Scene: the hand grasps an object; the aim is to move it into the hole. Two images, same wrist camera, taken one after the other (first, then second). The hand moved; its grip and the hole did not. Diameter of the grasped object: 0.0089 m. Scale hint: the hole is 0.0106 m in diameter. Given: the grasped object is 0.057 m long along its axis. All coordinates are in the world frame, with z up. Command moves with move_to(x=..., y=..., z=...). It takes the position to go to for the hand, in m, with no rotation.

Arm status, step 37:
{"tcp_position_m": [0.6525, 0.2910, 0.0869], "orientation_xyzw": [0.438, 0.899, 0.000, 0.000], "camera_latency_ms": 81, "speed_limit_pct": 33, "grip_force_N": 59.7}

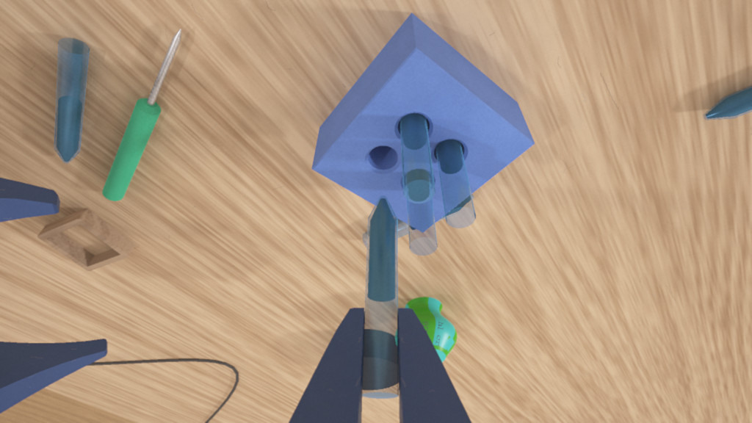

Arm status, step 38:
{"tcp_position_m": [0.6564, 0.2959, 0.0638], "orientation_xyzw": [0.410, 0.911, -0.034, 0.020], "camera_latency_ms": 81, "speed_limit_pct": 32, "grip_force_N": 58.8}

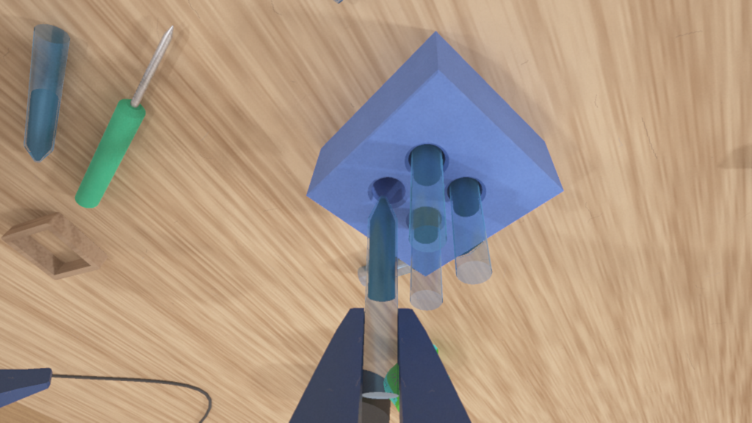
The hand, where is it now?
[0.6564, 0.2959, 0.0638]
